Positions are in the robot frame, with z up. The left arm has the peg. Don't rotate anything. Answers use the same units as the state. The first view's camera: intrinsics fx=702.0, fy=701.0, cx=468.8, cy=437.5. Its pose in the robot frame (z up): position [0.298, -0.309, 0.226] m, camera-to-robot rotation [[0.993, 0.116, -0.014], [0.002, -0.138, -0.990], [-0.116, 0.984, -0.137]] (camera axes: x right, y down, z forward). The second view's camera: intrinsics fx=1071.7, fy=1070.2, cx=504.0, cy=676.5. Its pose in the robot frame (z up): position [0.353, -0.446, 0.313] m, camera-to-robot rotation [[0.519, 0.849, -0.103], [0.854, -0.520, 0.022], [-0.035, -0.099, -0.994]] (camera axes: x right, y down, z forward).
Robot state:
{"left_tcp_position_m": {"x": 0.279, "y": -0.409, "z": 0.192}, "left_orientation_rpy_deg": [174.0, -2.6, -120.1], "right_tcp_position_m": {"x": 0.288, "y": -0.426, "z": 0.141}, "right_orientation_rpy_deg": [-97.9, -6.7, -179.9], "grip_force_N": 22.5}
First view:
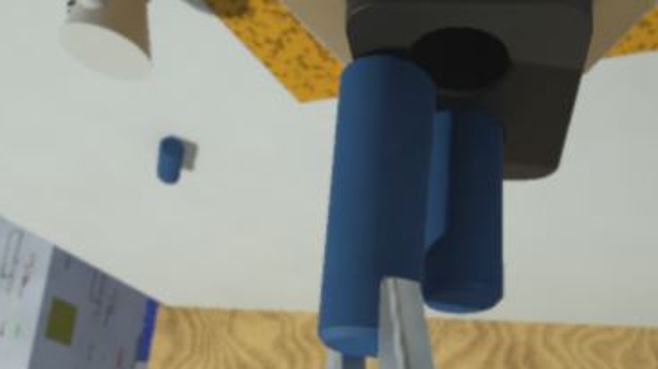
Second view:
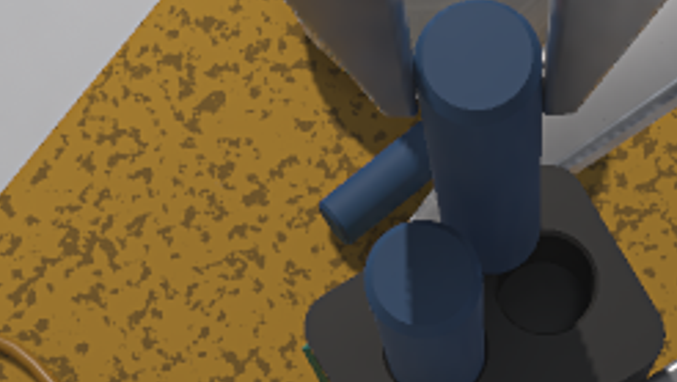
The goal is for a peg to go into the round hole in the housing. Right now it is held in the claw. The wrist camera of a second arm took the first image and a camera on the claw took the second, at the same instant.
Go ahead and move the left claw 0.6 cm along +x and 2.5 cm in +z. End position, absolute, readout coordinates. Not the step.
{"x": 0.285, "y": -0.409, "z": 0.217}
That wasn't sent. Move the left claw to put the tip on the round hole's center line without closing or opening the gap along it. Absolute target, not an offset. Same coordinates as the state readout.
{"x": 0.290, "y": -0.406, "z": 0.191}
